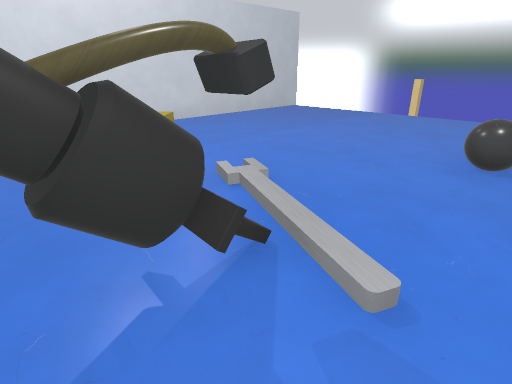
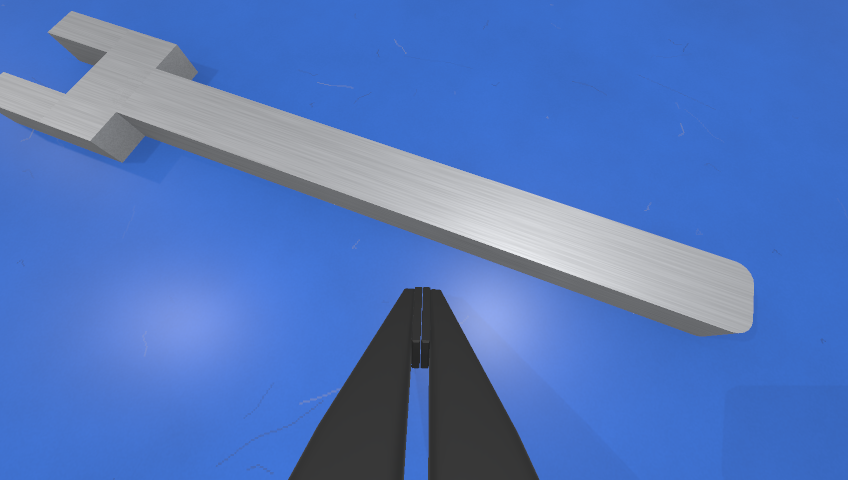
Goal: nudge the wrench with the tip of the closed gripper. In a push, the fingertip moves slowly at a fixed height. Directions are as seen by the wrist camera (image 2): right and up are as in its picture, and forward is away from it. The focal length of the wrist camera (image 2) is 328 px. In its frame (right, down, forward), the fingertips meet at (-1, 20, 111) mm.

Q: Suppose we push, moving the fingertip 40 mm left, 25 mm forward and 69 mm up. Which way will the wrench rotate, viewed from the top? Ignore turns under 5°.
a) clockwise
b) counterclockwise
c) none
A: b

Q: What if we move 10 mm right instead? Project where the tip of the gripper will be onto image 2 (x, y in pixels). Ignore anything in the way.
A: (450, 299)

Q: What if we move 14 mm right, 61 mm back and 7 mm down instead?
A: (516, 417)
